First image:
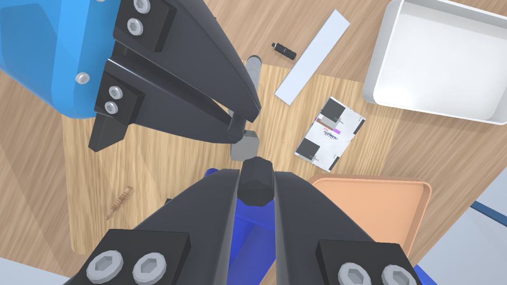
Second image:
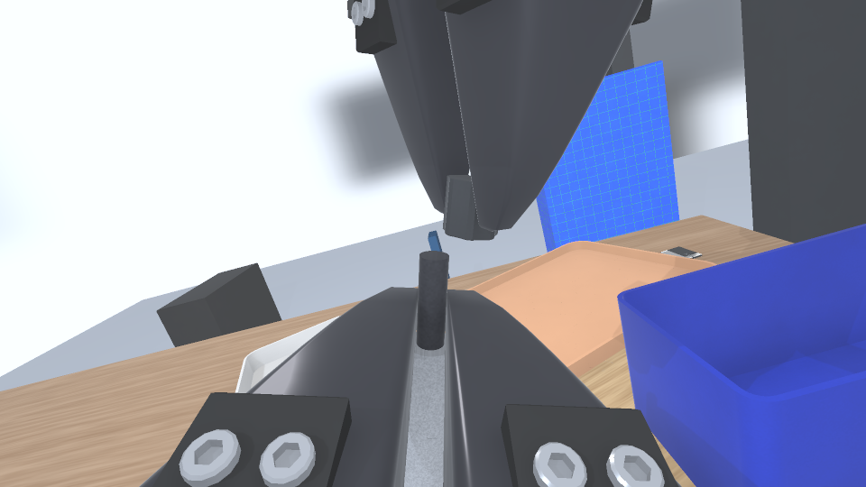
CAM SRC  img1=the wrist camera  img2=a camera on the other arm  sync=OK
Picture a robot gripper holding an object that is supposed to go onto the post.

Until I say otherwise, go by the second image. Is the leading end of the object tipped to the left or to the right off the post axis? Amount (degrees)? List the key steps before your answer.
Leading end at [469, 233]
10 mm back along its center line: [473, 196]
If it were straight, that would be at [472, 196]
The difference has a component of 1.3 px to the right
At about 3.81 px/mm, that's 1.3 / 3.81 = 0.3 mm
Its tail end leans asin(0.3 / 10) = 2° that way, so its leading end points to the left
Answer: Left, 2°

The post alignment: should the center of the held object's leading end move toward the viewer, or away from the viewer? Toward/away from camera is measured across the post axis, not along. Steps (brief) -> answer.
The second image: leading end at [469, 233], post at [434, 255]
The first image: leading end at [257, 169], post at [235, 134]
Let g be the gap along the axis, d the offset away from the second image's camera, and s the offset to the right in the second image
s ≈ 8.4 mm
In the second image it looks 6.4 mm out along the axis: 0.95 g + 0.32 d - 0.02 s = 6.4
In the first image it looks 13.7 mm across the axis (right is positive): 0.94 d - 0.34 s = 13.7
Solving: g = 1.0 mm, d = 17.6 mm
Answer: Toward
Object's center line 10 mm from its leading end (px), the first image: [255, 185]
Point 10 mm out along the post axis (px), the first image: [231, 148]
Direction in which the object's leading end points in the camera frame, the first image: [0.07, -0.55, 0.83]
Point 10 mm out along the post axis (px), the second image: [436, 212]
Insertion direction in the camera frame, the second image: [-0.05, 0.96, 0.28]
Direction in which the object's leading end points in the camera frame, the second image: [-0.08, 0.96, 0.28]
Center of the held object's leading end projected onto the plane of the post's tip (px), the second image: [469, 236]
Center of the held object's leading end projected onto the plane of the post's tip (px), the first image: [257, 167]

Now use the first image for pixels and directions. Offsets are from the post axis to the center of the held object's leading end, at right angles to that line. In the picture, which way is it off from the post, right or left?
right

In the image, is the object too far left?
No

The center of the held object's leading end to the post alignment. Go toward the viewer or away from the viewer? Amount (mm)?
Toward, 15.4 mm

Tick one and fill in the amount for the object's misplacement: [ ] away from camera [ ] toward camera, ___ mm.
Away from camera, 15.4 mm

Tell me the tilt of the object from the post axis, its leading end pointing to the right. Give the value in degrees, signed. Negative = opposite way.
1

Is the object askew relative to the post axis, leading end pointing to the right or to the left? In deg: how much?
Right, 1°
